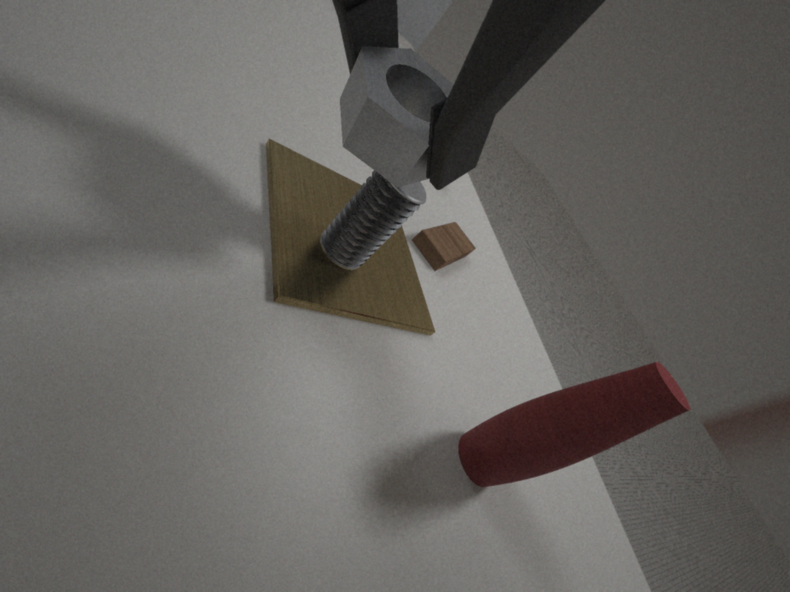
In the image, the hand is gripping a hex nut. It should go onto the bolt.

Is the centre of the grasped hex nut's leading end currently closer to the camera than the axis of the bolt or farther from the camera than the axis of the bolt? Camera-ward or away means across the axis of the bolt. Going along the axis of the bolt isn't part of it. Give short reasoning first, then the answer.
Leading end at (390, 139), bolt at (406, 179)
Gap along the axis ≈ 8.6 mm
Pushed straight on, it lands at (376, 157)
Its miss has a component of 4.8 px closer to the camera
Scale that way ≈ 0.97 px/mm
Offset = 4.8 / 0.97 = 4.9 mm
Final answer: closer
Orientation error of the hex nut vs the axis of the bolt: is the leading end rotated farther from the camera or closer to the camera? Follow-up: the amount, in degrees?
17° farther
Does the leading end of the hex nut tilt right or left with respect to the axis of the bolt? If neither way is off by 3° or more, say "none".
right
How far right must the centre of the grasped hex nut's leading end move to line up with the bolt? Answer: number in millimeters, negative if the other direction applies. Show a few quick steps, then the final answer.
Leading end at (390, 139), bolt at (406, 179)
Gap along the axis ≈ 8.6 mm
Pushed straight on, it lands at (376, 157)
Its miss has a component of 37.3 px left
Scale that way ≈ 2.65 px/mm
Offset = 37.3 / 2.65 = 14.1 mm
Final answer: 14.1
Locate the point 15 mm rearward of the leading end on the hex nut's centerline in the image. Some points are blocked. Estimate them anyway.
(411, 106)
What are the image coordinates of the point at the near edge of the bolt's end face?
(400, 188)
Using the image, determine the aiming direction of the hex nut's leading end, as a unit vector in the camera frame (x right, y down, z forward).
[-0.47, 0.39, 0.79]
